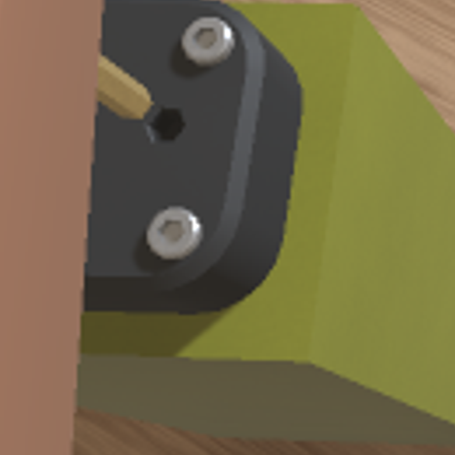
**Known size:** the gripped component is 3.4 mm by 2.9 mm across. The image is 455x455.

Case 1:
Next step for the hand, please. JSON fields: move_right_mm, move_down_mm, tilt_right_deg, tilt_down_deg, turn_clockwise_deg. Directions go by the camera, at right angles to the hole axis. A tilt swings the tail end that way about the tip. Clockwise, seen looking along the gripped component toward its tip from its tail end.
{"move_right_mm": 0.0, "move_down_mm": 0.0, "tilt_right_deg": 0, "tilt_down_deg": 0, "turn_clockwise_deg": 0}
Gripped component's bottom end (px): (135, 104)
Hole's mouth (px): (165, 125)
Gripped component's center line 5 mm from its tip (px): (113, 88)
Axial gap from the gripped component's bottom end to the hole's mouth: 7.3 mm
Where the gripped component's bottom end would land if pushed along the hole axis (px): (165, 125)
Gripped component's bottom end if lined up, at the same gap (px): (135, 103)
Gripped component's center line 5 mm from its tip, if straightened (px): (113, 88)
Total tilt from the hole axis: 0 degrees
